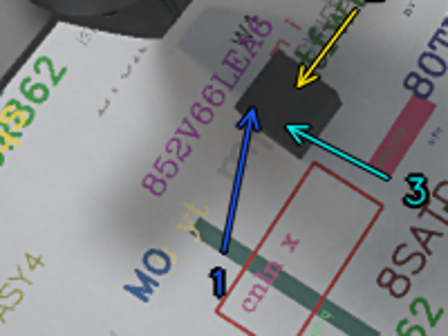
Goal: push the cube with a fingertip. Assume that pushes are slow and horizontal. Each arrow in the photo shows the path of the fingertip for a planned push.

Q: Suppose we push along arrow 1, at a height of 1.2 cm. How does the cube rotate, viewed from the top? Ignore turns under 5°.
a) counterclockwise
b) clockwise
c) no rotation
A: b
